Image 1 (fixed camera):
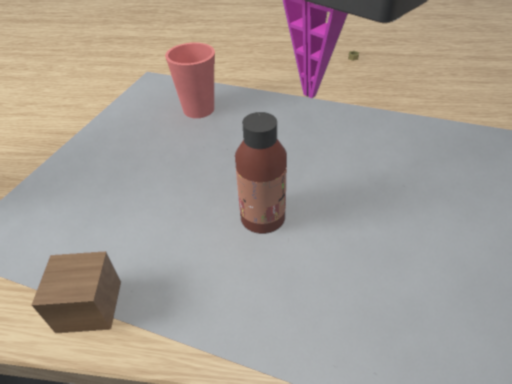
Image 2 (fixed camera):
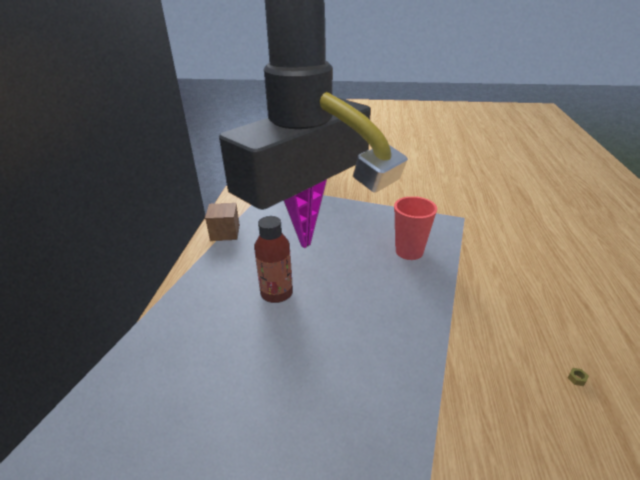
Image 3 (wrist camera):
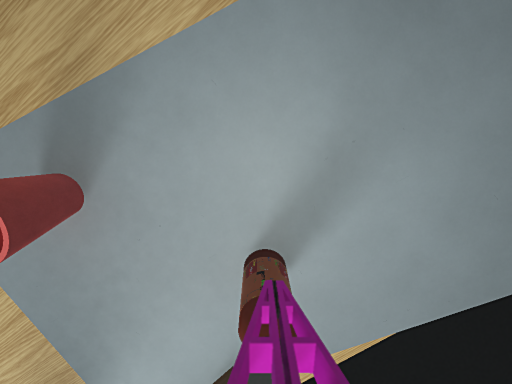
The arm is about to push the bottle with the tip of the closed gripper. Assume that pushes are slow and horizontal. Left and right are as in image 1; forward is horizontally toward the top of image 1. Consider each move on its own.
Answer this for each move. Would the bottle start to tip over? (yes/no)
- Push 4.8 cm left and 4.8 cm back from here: yes
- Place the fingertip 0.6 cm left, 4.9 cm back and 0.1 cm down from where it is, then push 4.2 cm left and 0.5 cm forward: yes
